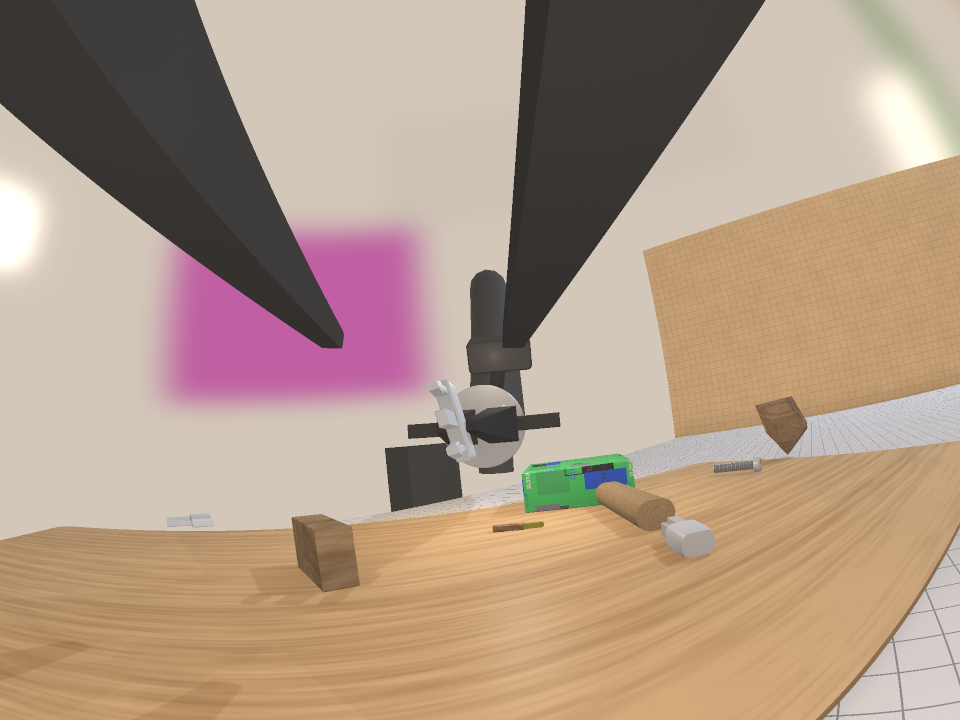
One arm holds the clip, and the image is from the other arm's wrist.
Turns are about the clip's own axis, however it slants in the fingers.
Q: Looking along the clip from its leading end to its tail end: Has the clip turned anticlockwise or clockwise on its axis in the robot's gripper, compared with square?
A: Anticlockwise
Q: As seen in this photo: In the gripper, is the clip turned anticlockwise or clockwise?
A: Anticlockwise
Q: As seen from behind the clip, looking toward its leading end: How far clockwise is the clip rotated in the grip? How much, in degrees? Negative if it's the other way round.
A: +13
